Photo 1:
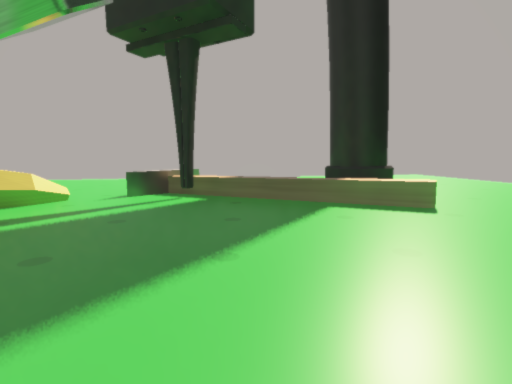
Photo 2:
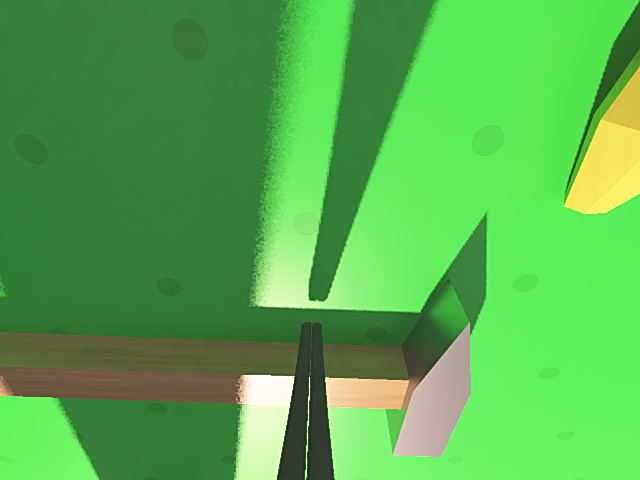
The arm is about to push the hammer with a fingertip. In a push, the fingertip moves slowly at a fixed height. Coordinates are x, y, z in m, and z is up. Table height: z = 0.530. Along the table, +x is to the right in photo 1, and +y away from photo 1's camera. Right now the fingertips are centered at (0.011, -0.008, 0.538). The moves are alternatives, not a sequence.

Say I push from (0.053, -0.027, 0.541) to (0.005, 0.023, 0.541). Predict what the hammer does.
It slides, and turns counterclockwise by about 15° (seen from above).

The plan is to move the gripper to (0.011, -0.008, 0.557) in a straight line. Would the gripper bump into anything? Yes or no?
No

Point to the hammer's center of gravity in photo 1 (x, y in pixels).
(182, 181)

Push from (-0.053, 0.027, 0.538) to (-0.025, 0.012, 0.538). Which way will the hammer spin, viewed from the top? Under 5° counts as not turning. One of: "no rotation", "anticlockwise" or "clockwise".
anticlockwise

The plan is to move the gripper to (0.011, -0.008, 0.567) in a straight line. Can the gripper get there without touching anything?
Yes.

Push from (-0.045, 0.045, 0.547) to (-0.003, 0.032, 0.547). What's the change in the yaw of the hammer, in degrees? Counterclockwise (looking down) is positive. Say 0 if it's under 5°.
0

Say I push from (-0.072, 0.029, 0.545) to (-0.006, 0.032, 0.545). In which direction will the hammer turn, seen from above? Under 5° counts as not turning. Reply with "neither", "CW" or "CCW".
neither

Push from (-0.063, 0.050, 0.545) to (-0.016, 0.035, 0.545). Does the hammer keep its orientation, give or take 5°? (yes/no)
yes
